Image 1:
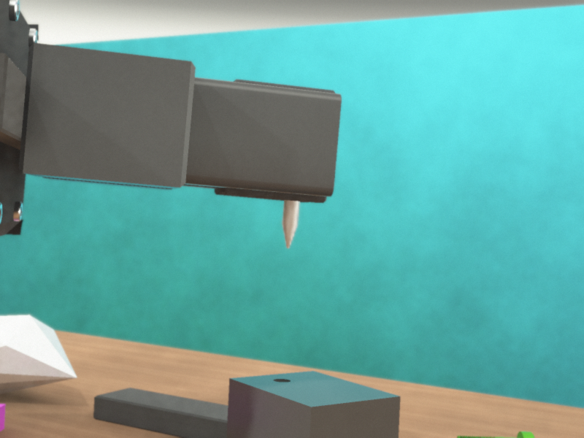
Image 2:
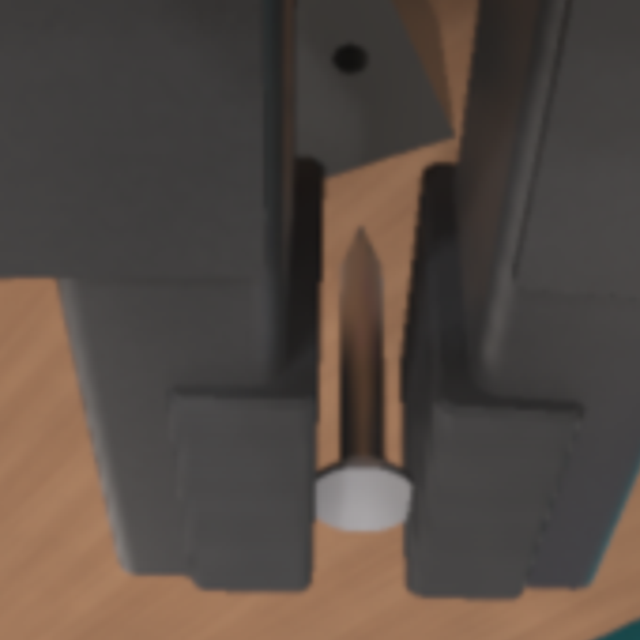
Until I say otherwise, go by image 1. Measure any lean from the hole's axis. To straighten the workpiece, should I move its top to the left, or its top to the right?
Top to the left
